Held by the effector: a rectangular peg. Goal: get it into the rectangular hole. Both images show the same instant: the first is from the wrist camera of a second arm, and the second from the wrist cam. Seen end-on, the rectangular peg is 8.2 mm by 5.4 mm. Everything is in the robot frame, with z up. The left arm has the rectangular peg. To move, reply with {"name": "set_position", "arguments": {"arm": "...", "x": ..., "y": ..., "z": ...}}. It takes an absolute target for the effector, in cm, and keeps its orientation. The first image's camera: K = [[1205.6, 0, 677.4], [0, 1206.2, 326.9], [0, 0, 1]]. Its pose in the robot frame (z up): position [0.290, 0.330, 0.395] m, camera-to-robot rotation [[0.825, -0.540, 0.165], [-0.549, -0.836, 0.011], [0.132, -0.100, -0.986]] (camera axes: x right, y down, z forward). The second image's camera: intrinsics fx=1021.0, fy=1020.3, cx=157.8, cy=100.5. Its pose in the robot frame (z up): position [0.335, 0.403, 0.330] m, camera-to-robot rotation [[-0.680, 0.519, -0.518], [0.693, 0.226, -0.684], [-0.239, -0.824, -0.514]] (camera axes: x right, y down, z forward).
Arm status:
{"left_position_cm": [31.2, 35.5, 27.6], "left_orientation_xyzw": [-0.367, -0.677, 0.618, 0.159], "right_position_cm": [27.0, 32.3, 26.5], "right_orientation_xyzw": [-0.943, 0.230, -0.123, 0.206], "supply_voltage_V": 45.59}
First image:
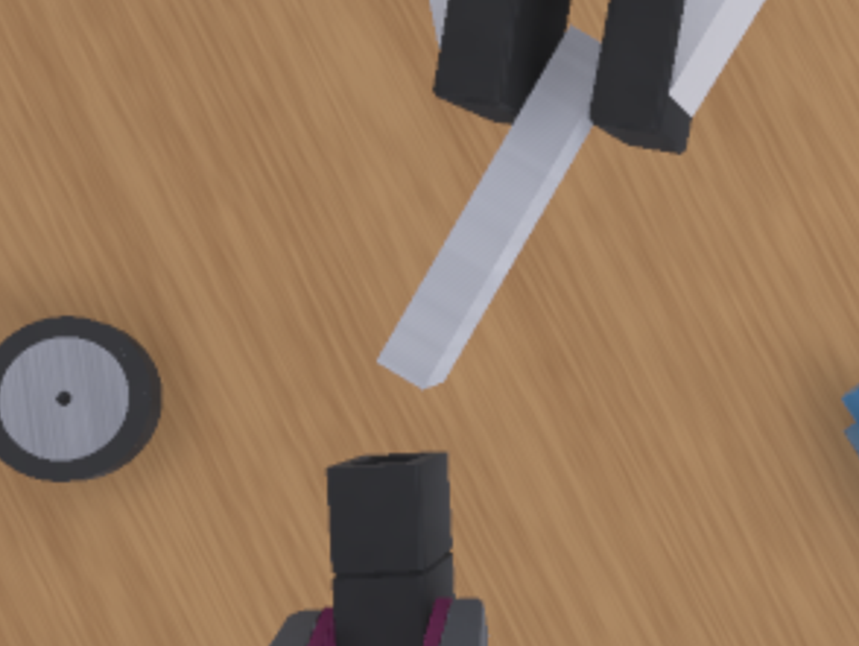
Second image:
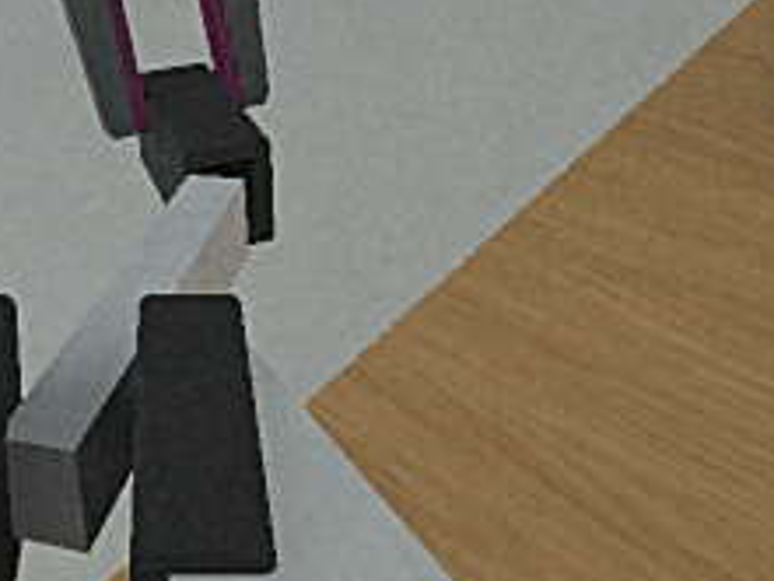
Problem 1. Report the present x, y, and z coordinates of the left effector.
[31.2, 35.5, 27.6]
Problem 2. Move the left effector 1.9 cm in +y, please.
{"name": "set_position", "arguments": {"arm": "left", "x": 31.2, "y": 37.4, "z": 27.6}}
